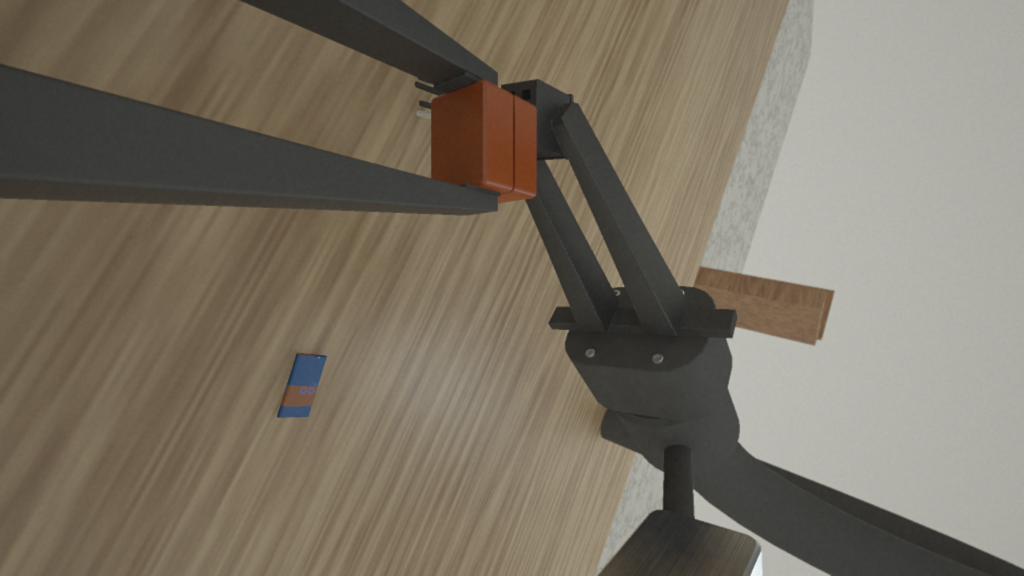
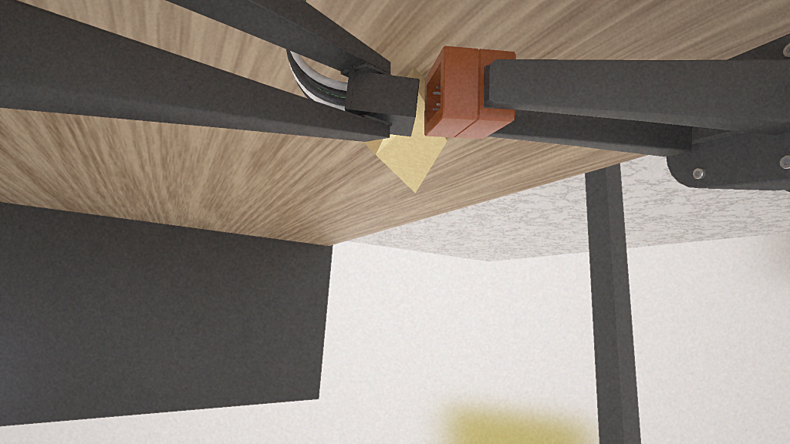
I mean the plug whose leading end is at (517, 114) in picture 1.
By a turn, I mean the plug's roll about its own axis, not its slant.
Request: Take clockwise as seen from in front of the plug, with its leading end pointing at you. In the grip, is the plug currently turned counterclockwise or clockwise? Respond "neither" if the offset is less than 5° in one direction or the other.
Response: Clockwise
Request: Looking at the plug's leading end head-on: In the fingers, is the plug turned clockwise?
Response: Yes
